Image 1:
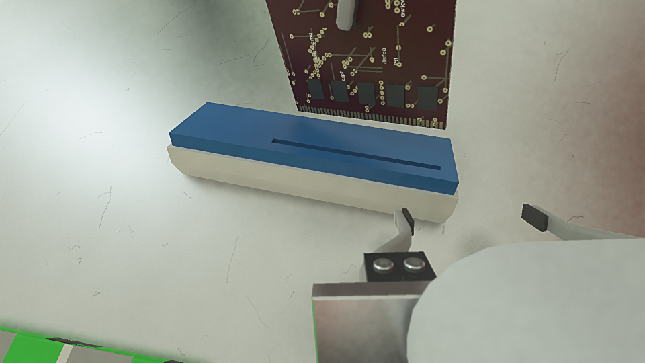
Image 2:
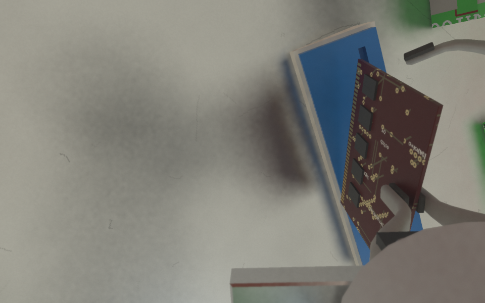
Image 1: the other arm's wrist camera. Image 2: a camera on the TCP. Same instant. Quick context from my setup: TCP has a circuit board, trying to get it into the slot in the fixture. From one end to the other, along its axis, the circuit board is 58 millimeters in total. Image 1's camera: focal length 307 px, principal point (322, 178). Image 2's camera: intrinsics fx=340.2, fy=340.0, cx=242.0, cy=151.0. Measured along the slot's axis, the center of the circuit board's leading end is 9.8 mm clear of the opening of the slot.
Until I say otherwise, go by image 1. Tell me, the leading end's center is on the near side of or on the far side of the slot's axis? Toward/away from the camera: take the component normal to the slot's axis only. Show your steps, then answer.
Image 1: leading end at (363, 118), slot at (353, 153)
Image 2: leading end at (349, 138), slot at (380, 124)
Let g be the gap along the axis, d the offset away from image 1's camera, and s the offset to the right in image 1
s ≈ 2.3 mm
In image 1 it looks 18.3 mm out along the axis: 0.83 g + 0.55 d - 0.01 s = 18.3
In image 2 it looks 14.7 mm across the axis (down is positive): 0.86 d - 0.5 s = 14.7
Solving: g = 9.9 mm, d = 18.4 mm
Final answer: far side

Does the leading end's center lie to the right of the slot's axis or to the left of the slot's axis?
right

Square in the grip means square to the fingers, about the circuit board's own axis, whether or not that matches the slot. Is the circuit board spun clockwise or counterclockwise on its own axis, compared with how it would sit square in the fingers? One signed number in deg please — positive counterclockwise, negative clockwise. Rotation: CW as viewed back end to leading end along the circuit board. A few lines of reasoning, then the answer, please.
Across its leading end, its midline runs from (301, 110) to (441, 128)
Square in the fingers, that would run from (300, 111) to (442, 127)
So it's rolled about 1° clockwise
Final answer: -1

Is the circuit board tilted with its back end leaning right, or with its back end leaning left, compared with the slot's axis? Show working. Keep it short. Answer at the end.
Leading end at (363, 118)
30 mm back along its center line: (355, 61)
If it were straight, that would be at (372, 58)
The difference has a component of 15.9 px left
At about 2.25 px/mm, that's 15.9 / 2.25 = 7.1 mm
Its back end leans asin(7.1 / 30) = 14° that way, so its leading end points right
Final answer: left

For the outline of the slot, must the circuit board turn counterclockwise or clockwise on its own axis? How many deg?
counterclockwise, 17°

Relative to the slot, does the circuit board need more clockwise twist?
No.

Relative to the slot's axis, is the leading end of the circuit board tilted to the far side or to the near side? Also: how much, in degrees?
far side, 6°

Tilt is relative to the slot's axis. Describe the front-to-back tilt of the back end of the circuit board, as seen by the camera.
Leaning toward the camera
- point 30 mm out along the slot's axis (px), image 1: (361, 94)
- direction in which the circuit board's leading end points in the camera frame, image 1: [0.20, 0.72, 0.67]
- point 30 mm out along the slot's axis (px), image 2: (402, 141)
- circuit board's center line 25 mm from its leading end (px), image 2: (372, 163)
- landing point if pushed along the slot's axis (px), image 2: (345, 133)
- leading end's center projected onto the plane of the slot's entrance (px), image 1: (360, 135)
